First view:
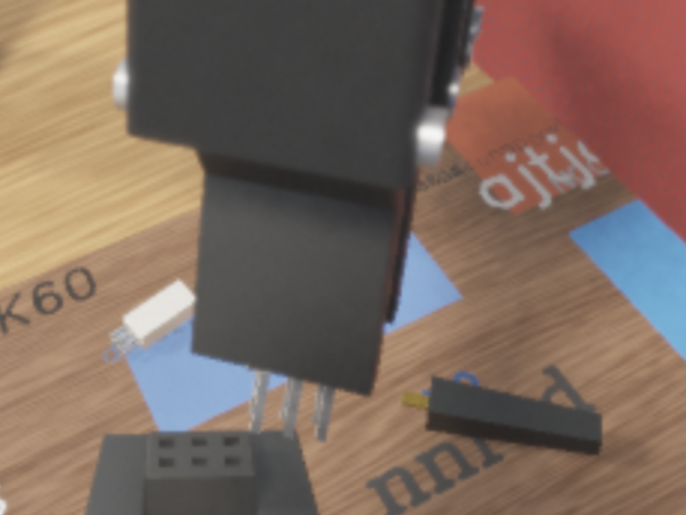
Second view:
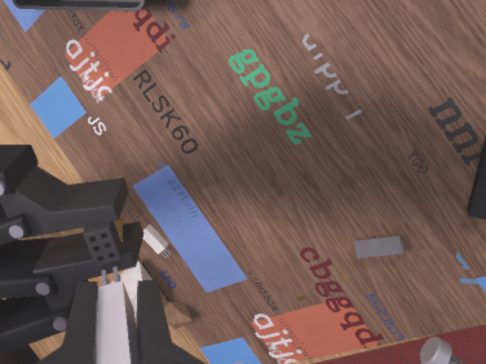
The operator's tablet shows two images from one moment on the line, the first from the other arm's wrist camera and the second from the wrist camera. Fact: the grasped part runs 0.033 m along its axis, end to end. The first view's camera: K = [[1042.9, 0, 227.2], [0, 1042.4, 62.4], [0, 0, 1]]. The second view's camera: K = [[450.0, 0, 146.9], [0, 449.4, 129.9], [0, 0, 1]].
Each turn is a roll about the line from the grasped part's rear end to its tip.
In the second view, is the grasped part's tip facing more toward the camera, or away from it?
Away
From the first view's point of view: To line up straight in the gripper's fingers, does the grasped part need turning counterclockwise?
No
